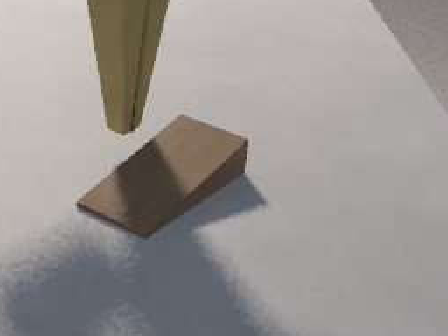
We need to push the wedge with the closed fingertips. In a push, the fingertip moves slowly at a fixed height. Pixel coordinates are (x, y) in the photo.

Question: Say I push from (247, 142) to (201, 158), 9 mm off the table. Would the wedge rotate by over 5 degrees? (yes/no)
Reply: no
